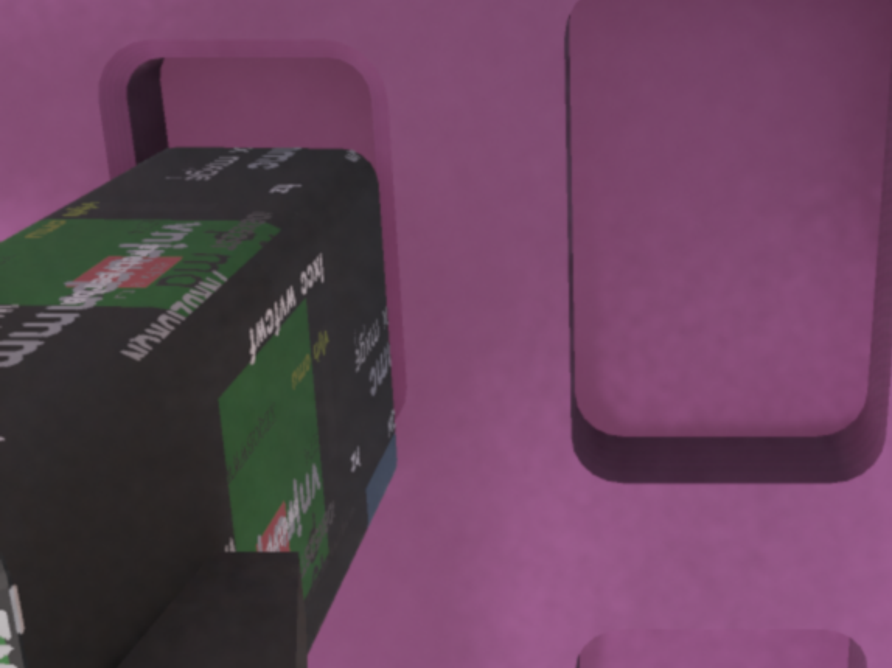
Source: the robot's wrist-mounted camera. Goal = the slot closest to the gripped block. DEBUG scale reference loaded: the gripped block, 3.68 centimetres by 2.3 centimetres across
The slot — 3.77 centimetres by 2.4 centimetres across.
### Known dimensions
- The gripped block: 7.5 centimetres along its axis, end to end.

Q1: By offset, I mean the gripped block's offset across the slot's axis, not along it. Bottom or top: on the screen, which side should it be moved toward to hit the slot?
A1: top
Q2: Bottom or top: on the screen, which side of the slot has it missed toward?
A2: bottom
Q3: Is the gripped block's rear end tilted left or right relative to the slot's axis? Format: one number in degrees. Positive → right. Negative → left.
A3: -2
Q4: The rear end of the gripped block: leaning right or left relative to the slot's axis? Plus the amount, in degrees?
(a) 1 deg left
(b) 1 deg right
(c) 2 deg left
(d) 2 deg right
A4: c
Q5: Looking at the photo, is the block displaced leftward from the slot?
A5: No
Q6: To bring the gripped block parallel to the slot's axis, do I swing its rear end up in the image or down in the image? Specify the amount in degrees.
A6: down, 1 deg
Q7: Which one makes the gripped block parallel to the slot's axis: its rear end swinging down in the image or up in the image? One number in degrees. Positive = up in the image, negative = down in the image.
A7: -1
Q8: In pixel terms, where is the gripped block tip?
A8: (277, 325)
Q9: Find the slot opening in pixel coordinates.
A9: (259, 249)
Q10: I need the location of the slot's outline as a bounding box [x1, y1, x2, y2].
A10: [113, 60, 390, 420]
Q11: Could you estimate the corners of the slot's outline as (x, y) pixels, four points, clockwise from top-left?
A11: (113, 60), (364, 60), (390, 420), (164, 420)
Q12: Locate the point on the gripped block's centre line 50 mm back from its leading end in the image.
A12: (58, 575)
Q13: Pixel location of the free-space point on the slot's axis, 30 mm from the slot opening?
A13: (160, 360)
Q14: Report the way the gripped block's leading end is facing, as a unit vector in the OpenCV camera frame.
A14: [0.04, -0.35, 0.94]
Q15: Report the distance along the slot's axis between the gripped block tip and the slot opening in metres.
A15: 0.0009 m
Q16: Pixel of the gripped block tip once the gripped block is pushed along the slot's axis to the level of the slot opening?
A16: (279, 322)
